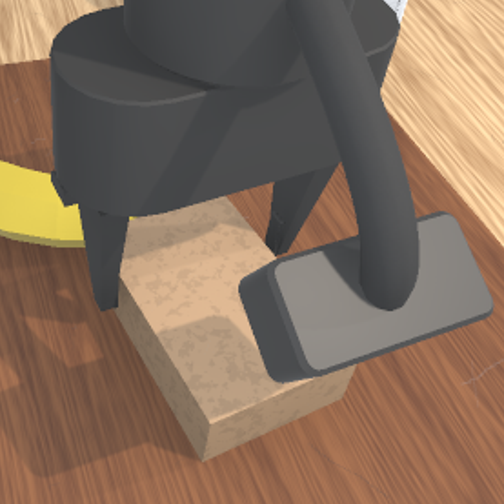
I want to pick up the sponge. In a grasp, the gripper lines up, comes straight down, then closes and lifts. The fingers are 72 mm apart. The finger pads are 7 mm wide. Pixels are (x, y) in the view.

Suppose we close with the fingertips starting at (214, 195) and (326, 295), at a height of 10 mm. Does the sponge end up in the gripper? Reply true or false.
false
